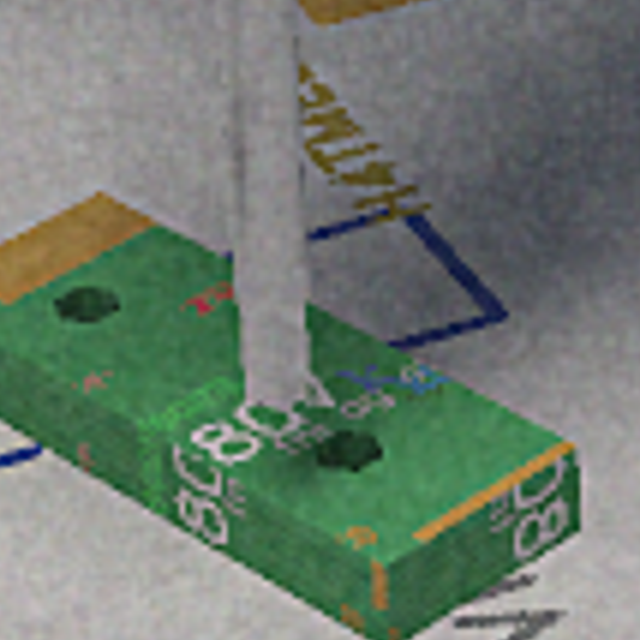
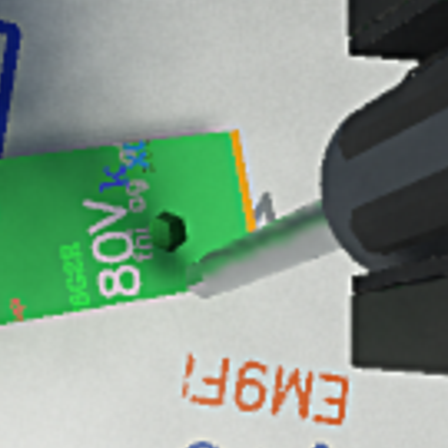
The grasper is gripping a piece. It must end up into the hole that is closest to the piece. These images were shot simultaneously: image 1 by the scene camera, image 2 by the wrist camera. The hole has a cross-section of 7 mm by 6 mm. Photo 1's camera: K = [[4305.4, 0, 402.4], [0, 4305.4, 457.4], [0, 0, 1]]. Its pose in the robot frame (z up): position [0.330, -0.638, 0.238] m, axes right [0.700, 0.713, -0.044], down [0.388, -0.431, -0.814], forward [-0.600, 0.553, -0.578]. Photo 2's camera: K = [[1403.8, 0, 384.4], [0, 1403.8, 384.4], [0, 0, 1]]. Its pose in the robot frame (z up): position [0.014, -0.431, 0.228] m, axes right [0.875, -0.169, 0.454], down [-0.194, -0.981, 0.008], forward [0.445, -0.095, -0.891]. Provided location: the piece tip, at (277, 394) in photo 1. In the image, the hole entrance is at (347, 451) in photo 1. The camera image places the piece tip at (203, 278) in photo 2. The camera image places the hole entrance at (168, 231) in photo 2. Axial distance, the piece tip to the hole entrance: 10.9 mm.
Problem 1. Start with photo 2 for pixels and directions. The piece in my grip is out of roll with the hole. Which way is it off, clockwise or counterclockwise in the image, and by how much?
Clockwise, by 11°.
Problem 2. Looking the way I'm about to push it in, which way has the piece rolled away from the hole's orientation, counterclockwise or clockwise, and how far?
Clockwise, 11°.
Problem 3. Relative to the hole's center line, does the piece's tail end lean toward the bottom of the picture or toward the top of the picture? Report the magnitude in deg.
Up, 4°
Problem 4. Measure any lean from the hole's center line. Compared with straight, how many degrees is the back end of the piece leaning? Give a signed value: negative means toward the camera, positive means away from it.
-3°
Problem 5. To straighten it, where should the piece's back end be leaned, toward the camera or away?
It should be leaned away from the camera.
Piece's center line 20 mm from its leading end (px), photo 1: (267, 195)
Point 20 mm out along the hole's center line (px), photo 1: (336, 268)
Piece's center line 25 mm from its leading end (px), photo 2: (253, 257)
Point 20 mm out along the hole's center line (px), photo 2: (210, 219)
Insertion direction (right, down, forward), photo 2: [-0.45, -0.01, 0.89]
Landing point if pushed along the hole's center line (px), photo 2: (180, 282)
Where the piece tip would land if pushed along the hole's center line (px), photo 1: (284, 492)
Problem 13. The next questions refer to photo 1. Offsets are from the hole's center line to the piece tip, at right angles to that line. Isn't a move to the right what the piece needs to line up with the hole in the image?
Yes
